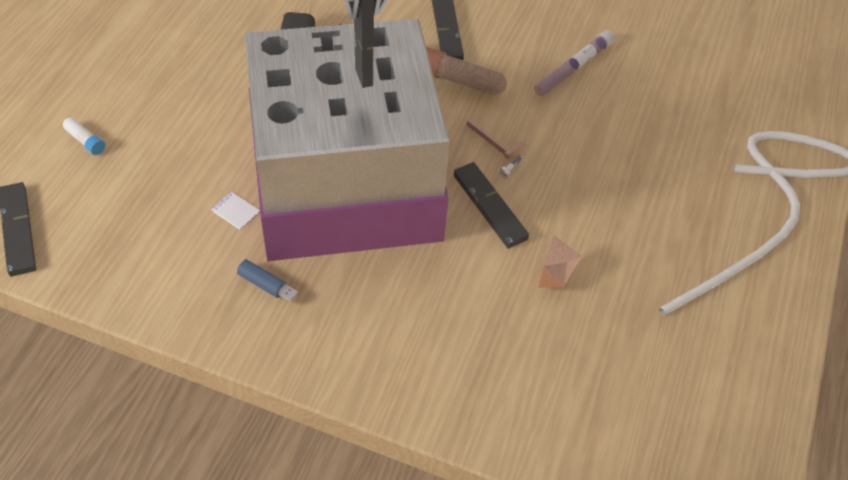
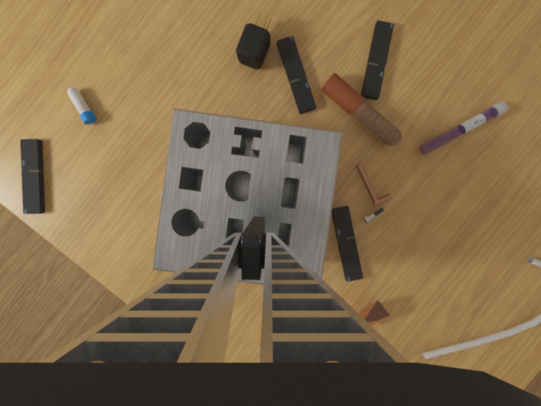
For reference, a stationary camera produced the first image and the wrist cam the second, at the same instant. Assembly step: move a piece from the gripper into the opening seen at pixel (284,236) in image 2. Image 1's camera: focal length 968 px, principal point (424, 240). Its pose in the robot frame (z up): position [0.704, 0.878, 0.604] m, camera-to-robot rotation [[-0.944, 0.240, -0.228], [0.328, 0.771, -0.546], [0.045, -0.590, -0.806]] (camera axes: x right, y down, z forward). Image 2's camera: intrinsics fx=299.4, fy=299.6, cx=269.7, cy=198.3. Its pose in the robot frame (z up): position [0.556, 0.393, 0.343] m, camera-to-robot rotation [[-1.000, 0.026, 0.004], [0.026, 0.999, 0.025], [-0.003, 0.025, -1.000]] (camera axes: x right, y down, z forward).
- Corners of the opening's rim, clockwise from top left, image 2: (280, 222), (292, 224), (288, 250), (276, 248)
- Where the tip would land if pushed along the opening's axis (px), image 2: (260, 226)
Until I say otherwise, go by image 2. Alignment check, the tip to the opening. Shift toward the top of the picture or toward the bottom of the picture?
Down
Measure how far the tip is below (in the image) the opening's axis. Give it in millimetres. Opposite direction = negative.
-7.4
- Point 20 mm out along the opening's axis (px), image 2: (285, 240)
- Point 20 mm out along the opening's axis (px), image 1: (392, 81)
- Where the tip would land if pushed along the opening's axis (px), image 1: (364, 99)
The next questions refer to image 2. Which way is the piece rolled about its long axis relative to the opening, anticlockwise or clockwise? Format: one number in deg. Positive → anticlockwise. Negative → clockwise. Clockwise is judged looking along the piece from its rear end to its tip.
8
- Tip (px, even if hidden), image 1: (364, 78)
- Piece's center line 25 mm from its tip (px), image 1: (364, 50)
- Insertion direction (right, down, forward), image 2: [0.00, -0.02, 1.00]
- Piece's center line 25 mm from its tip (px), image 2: (257, 235)
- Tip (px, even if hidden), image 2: (259, 230)
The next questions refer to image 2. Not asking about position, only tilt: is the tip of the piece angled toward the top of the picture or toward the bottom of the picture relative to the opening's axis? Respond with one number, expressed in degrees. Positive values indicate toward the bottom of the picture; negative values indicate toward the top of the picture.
0
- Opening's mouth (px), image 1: (392, 102)
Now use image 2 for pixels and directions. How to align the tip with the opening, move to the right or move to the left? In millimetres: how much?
18.2 mm right
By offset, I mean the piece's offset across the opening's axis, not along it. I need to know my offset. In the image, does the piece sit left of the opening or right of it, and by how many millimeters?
Left of it, 18.2 mm
